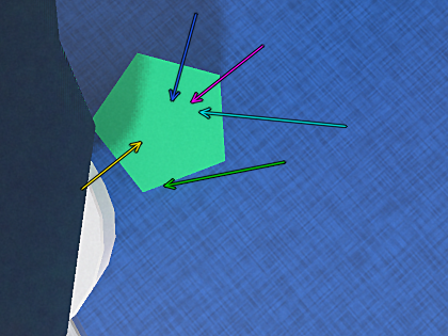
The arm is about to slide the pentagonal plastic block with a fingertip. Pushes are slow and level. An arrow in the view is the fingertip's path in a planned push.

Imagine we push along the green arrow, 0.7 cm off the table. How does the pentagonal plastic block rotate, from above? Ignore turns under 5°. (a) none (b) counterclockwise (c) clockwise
c
